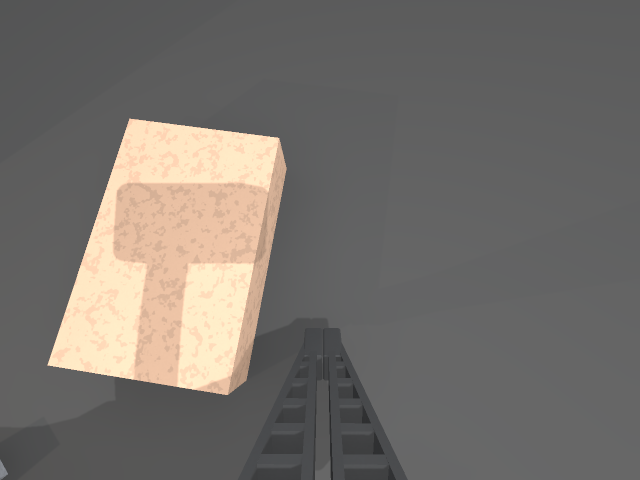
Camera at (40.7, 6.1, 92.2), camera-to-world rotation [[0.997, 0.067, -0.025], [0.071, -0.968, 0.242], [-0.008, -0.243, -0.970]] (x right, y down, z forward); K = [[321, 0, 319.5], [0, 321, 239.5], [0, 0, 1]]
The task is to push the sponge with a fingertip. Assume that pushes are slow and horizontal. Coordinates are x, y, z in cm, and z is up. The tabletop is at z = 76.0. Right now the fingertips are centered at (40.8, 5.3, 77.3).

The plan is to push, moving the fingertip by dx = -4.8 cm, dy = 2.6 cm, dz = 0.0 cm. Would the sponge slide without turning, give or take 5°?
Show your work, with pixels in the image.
The push goes from (322, 339) to (224, 273).
In the image, it goes mostly left.
The center of mass is at (188, 249).
The push's line passes through the center of mass.
Pushing left, through the center of mass, slides it with almost no turn.
Answer: Yes
